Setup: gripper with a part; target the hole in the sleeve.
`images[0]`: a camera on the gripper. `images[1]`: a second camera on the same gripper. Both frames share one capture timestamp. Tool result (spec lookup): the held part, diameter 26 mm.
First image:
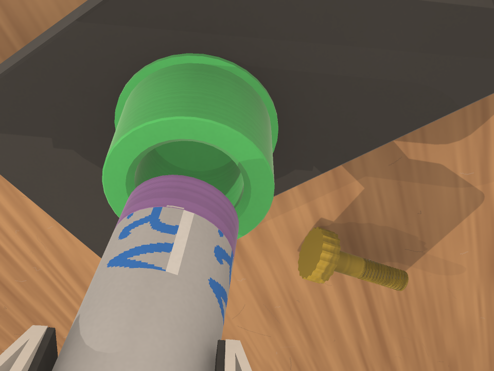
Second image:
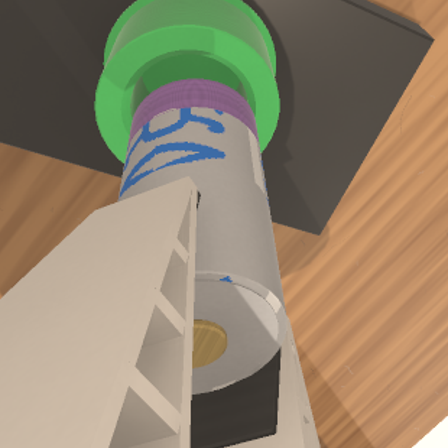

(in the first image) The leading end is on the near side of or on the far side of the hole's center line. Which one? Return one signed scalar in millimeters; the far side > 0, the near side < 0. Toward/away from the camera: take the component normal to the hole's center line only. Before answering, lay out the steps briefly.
The first image: leading end at (182, 220), hole at (188, 190)
The second image: leading end at (195, 130), hole at (190, 110)
Let g be the gap along the axis, d the offset away from the first image's camera, and s the offset to the right in the first image
s ≈ -0.5 mm
In the first image it looks 6.8 mm out along the axis: 0.65 g + 0.76 d = 6.8
In the second image it looks 4.1 mm out along the axis: 0.46 g - 0.42 d - 0.78 s = 4.1
Solving: g = 9.1 mm, d = 1.2 mm
Answer: 1.2
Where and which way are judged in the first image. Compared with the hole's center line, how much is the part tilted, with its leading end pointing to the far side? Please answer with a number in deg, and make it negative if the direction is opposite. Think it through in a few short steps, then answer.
If it were straight, the part would be seen about 44° from end-on
It's seen about 43° from end-on
Its back end leans 44 - 43 = 1° to the near side, so its leading end points to the far side
Answer: 1
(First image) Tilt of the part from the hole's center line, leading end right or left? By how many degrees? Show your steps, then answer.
Leading end at (182, 220)
30 mm back along its center line: (150, 328)
If it were straight, that would be at (165, 334)
The difference has a component of 16.1 px left
At about 5.55 px/mm, that's 16.1 / 5.55 = 2.9 mm
Its back end leans asin(2.9 / 30) = 6° that way, so its leading end points right
Answer: Right, 6 degrees
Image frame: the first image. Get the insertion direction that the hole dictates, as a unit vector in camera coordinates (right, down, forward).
[0.00, -0.64, 0.77]
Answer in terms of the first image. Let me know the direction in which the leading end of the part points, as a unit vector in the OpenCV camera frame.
[0.09, -0.60, 0.79]
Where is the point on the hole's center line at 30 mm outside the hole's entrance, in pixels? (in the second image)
(185, 187)
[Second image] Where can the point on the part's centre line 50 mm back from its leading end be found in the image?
(193, 340)
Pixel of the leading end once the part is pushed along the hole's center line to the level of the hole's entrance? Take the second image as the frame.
(195, 110)
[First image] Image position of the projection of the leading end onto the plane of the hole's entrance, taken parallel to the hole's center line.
(186, 193)
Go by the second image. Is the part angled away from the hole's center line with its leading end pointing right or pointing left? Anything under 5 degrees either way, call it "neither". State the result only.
neither
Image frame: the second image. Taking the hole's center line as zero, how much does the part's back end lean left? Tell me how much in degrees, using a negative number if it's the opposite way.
-1
